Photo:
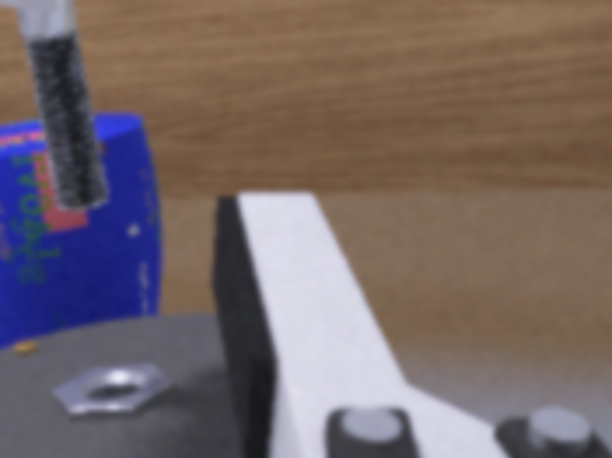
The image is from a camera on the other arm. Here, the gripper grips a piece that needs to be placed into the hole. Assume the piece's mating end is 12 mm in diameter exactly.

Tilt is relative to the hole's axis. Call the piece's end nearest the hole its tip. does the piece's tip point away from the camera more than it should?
yes
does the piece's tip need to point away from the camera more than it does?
no
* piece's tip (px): (82, 201)
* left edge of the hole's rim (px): (85, 389)
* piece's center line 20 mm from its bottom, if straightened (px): (68, 111)
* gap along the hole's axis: 45.8 mm
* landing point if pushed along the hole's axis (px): (112, 393)
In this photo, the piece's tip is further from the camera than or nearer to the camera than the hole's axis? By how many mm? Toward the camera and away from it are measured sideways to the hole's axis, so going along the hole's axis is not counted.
Unclear from this view: somewhere between 10.0 mm nearer and 0.0 mm. I'd look again from closer, or from another side.
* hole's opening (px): (112, 385)
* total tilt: 10°
